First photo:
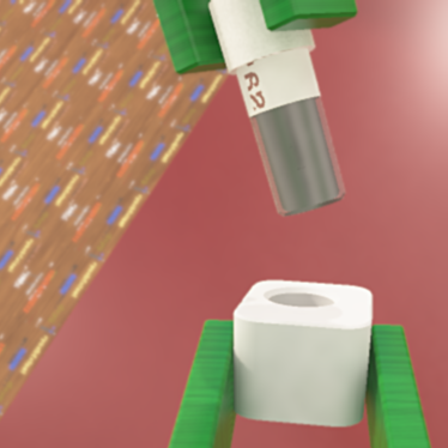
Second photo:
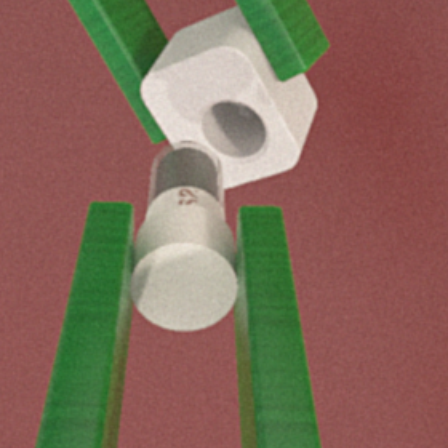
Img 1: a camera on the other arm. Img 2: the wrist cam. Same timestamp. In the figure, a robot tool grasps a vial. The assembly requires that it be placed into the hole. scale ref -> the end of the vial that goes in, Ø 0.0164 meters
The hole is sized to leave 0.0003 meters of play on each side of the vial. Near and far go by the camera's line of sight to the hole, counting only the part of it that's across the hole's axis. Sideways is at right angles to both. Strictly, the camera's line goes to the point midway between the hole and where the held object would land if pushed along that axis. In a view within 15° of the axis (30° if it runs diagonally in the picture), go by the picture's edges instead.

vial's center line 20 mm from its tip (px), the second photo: [185, 214]
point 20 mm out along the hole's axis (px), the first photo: [305, 217]
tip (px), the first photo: [312, 206]
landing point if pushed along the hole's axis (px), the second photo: [214, 117]
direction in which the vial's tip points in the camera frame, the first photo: [0.27, 0.92, 0.28]
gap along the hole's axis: 23.3 mm
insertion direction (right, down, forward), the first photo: [-0.05, 0.94, 0.33]
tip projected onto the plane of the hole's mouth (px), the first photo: [307, 302]
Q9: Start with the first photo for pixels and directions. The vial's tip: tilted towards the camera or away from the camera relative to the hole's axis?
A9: towards
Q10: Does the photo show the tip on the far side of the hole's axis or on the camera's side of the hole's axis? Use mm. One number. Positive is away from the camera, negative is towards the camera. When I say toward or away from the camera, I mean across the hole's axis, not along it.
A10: -5.6
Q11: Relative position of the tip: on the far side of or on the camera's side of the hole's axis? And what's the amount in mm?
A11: 5.6 mm to the camera's side
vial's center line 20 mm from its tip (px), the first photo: [288, 119]
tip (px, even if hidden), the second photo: [187, 171]
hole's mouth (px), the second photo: [232, 132]
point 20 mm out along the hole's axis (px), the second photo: [210, 178]
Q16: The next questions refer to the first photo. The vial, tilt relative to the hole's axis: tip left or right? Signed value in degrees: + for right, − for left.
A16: 19
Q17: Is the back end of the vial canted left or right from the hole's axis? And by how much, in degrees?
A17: 19° left
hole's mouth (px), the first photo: [301, 296]
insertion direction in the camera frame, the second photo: [0.27, -0.60, 0.75]
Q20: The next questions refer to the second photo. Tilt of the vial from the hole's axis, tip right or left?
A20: left
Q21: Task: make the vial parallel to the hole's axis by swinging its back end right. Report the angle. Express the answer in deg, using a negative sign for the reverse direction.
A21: -12
